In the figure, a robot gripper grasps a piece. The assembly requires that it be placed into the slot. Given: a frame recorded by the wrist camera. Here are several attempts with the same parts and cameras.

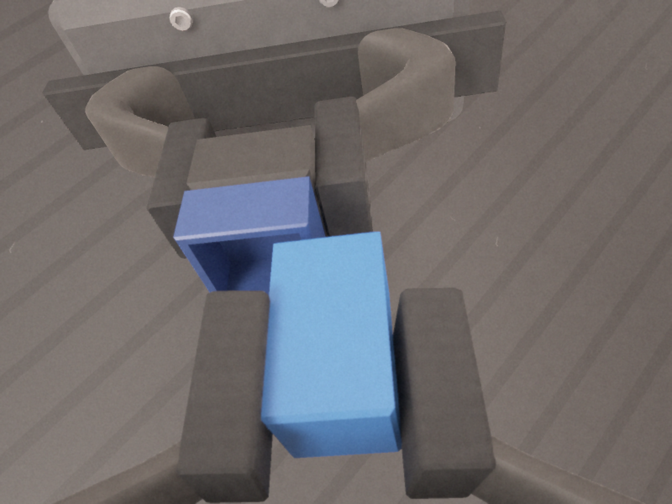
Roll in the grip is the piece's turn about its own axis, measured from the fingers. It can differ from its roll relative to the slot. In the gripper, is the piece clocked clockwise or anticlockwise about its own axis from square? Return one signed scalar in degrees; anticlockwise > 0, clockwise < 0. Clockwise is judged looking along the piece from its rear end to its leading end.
9
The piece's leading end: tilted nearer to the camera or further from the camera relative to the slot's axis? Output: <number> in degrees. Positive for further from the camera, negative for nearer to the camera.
0
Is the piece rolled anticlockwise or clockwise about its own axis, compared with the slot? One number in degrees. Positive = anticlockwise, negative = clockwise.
1
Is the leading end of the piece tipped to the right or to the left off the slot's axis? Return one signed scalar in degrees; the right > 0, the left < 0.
0
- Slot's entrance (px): (258, 271)

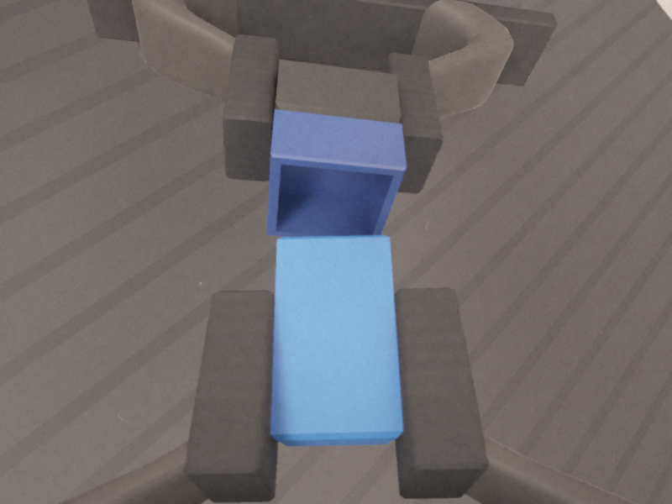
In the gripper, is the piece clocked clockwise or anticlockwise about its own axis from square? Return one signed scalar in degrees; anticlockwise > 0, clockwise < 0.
0
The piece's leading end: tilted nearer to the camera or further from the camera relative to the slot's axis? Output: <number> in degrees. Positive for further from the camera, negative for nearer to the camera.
-10
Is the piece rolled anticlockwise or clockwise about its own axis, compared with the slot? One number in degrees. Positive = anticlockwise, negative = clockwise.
8
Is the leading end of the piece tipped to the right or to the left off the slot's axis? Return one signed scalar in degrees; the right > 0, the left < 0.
-1
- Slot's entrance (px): (330, 205)

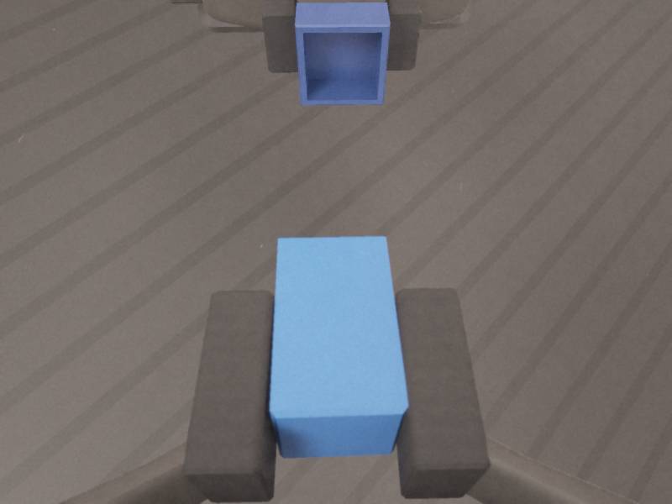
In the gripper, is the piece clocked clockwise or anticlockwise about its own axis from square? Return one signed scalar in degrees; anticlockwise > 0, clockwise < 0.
-1
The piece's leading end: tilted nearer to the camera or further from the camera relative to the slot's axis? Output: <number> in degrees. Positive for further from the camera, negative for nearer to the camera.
2
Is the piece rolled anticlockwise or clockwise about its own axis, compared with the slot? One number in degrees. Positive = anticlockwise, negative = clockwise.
-1
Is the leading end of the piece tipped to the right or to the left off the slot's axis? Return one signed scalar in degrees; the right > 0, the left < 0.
-1
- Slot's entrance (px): (342, 68)

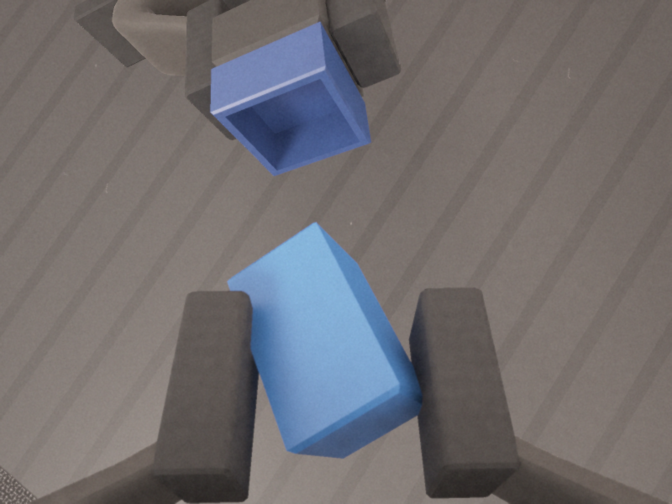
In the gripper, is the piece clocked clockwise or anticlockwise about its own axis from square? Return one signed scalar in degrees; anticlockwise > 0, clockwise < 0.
26
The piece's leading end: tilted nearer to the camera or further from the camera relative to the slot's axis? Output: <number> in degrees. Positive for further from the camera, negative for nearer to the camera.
10
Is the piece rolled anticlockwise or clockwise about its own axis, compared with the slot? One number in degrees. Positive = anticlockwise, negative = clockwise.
0
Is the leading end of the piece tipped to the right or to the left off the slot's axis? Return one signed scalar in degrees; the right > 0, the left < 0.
-17
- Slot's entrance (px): (296, 129)

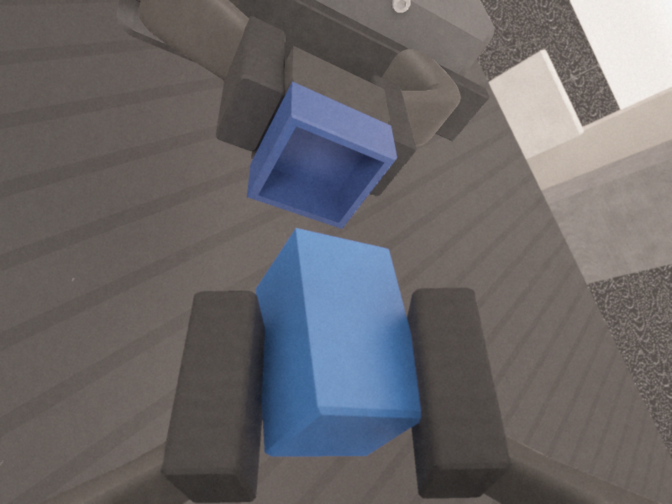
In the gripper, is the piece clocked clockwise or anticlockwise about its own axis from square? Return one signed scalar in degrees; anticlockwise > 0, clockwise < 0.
-28
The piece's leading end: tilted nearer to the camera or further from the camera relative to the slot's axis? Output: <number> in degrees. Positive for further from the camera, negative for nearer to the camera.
-3
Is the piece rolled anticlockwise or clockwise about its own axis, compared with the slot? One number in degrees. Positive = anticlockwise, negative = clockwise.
0
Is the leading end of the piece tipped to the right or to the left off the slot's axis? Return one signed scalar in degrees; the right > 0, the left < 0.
-6
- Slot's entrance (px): (319, 179)

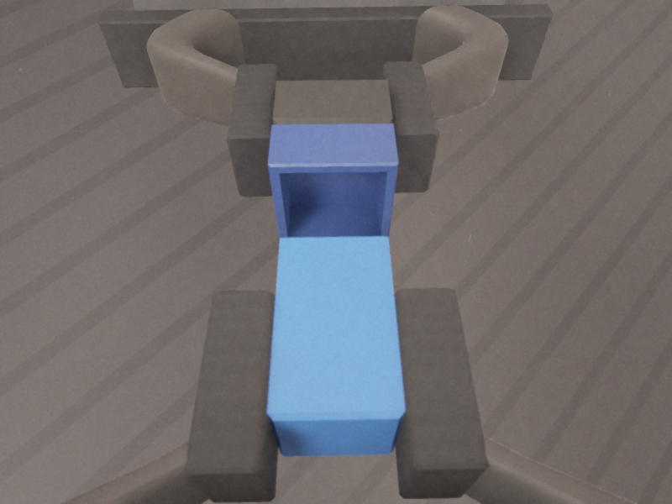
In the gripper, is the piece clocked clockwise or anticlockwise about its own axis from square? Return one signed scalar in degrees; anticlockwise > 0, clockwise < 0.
0
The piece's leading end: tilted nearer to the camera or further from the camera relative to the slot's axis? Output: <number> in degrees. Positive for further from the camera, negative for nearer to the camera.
0
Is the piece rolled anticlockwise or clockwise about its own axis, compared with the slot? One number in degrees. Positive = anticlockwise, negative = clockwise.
0
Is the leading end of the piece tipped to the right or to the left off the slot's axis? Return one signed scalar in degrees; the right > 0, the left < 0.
0
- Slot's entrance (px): (333, 209)

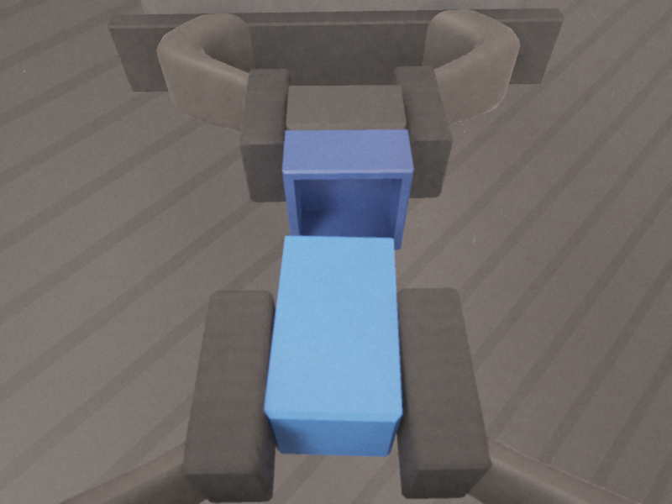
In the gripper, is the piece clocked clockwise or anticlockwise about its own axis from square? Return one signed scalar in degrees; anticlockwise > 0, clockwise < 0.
0
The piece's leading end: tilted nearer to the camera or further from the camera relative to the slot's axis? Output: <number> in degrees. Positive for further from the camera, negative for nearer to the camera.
0
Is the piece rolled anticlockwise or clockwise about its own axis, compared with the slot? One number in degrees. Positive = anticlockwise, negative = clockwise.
0
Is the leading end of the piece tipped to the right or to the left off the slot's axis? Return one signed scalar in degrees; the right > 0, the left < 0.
3
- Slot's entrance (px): (347, 215)

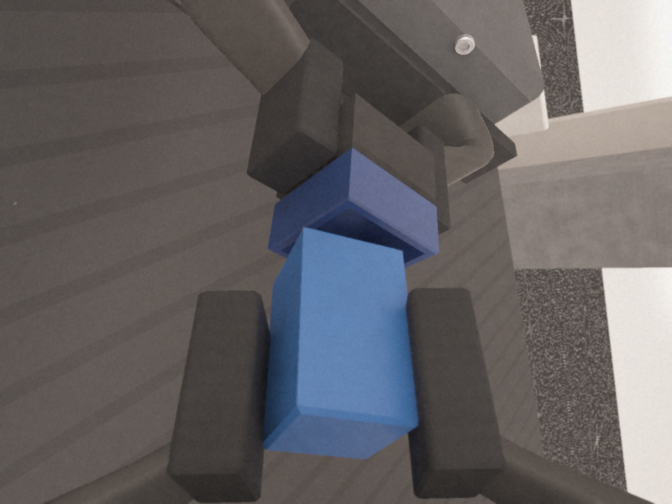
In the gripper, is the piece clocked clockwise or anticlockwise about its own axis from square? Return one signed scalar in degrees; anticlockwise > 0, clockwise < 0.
-22
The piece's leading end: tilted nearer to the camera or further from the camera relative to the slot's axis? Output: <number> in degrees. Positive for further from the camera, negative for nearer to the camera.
5
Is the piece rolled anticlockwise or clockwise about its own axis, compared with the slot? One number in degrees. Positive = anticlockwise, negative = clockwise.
20
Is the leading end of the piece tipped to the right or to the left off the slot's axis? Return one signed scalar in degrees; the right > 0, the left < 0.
-4
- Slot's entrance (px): (352, 252)
